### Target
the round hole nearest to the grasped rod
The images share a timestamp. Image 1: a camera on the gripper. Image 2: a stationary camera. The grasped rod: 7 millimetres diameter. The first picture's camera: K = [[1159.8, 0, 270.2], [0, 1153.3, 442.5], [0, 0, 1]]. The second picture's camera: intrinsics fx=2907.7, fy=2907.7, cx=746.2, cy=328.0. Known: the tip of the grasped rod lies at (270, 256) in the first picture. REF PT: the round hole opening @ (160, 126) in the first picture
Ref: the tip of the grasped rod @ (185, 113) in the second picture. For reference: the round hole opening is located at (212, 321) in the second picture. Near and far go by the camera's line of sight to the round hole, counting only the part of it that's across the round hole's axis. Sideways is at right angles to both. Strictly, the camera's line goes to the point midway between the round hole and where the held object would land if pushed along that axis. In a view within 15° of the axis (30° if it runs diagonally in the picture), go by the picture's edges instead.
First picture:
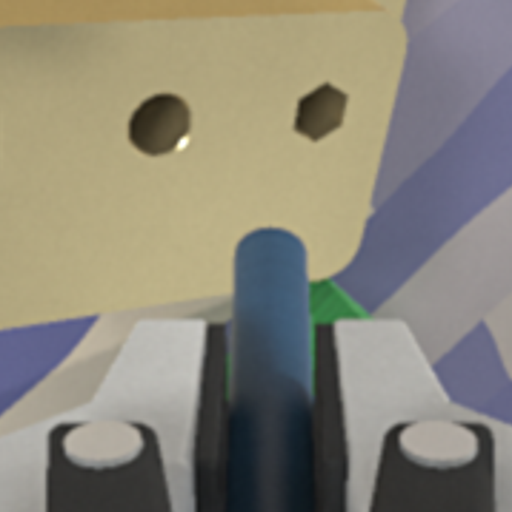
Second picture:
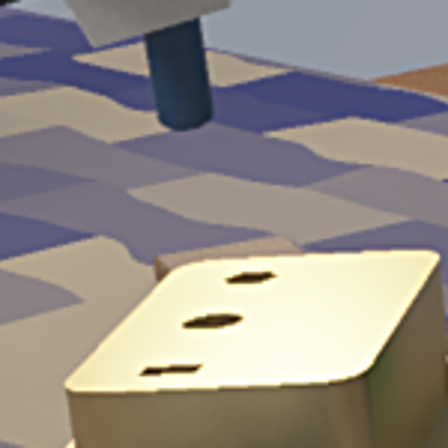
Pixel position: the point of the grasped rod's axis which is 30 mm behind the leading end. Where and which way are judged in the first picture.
(270, 497)
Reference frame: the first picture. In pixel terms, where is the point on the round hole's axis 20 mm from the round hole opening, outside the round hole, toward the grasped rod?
(240, 221)
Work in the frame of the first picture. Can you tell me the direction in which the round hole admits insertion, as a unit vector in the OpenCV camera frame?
[-0.45, -0.64, 0.62]
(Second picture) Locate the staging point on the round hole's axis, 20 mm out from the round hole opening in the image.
(192, 165)
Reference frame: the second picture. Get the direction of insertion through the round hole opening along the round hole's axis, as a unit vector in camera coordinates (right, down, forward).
[0.07, 0.96, 0.28]
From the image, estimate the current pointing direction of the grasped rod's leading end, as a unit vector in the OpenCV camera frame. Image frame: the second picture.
[0.00, 0.73, 0.68]
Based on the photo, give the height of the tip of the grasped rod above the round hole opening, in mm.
27 mm
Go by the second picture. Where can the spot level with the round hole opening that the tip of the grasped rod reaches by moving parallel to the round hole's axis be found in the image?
(212, 321)
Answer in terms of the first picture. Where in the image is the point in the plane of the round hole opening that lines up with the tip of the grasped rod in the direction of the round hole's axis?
(160, 126)
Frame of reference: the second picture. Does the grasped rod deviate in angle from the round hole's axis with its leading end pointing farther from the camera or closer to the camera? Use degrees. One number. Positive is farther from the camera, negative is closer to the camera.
27
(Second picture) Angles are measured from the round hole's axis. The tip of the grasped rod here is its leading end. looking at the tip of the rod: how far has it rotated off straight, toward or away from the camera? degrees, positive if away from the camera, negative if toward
+27°
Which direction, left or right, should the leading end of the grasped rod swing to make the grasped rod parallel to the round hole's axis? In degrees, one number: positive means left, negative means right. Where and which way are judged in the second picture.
2
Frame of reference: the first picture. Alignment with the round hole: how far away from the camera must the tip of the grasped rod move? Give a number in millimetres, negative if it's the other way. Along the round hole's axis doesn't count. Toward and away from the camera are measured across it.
0
